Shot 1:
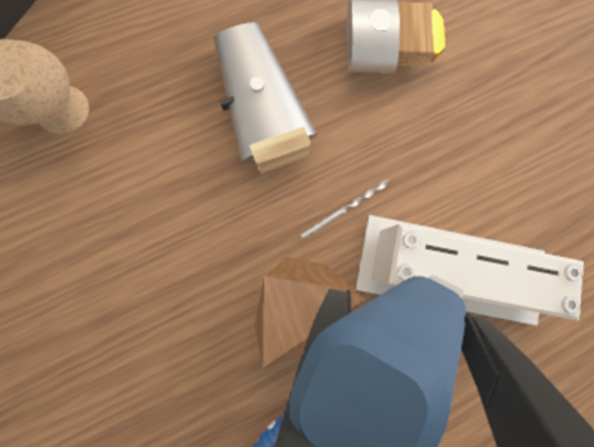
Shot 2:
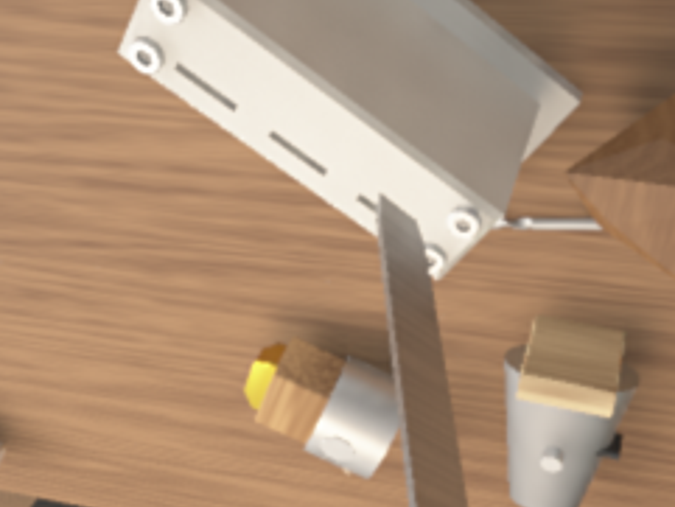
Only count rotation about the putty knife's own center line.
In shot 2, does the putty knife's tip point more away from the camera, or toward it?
away
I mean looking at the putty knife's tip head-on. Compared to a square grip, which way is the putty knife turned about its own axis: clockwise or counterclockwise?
counterclockwise
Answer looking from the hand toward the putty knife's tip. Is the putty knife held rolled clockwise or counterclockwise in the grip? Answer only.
clockwise
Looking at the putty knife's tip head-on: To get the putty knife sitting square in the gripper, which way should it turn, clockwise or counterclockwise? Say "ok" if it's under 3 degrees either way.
clockwise
